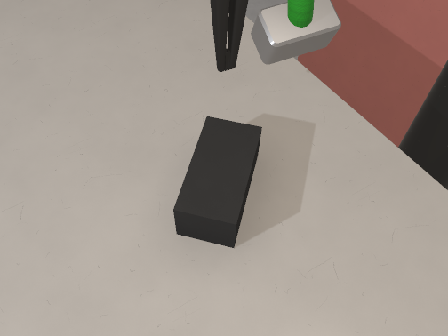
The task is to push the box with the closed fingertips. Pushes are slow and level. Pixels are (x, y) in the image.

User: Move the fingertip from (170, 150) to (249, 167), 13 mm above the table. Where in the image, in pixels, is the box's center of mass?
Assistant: (219, 179)

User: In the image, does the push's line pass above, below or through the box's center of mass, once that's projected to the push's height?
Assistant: Above it

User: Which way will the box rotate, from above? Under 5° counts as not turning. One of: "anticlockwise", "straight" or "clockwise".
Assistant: clockwise
